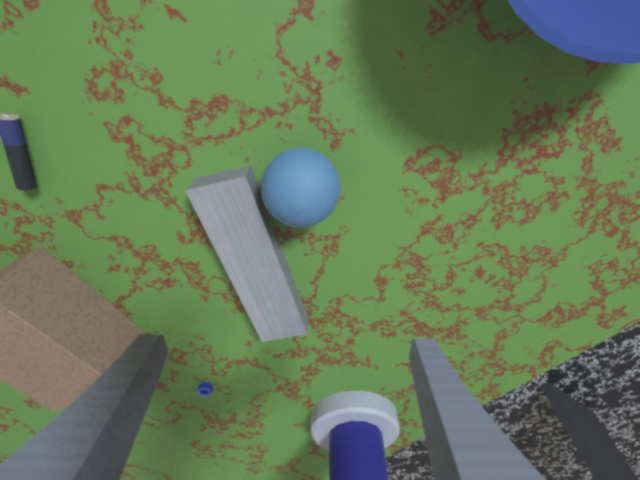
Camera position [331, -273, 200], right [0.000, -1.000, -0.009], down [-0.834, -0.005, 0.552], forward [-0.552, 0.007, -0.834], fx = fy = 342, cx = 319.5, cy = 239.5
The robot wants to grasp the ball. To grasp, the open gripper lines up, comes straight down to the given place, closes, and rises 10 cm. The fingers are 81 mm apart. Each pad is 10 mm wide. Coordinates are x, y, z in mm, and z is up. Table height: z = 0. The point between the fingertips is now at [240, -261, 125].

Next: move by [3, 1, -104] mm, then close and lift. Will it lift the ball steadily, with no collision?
Yes

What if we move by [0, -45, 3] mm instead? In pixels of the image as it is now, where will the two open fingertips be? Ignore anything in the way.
[299, 351] and [551, 355]

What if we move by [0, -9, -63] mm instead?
[233, 238] and [401, 240]

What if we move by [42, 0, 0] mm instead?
[126, 236] and [434, 241]

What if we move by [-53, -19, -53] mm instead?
[262, 328] and [410, 331]

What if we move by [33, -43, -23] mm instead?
[297, 221] and [540, 224]
